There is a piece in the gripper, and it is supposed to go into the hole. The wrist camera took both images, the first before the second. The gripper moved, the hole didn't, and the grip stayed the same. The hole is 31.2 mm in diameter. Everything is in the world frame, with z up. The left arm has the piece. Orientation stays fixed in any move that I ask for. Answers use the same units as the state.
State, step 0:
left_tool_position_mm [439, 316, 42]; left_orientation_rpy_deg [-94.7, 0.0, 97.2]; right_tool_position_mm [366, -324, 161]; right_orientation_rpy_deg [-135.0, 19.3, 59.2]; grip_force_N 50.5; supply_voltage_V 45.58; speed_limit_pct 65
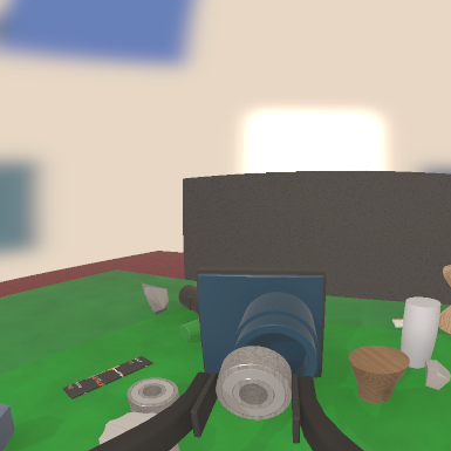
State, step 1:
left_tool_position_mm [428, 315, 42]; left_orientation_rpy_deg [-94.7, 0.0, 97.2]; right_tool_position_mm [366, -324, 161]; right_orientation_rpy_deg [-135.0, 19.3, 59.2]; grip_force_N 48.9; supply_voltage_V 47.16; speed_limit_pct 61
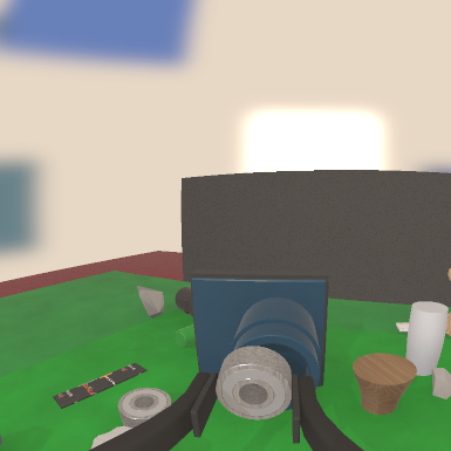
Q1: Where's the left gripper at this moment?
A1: [428, 315, 42]
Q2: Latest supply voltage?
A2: 47.16 V
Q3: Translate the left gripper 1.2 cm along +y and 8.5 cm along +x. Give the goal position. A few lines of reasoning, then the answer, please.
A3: Now at [428, 315, 42]
Move by [85, 12, 0]
x: 428 + 85 = 513
y: 315 + 12 = 327
z: 42 + 0 = 42
Answer: [513, 327, 42]
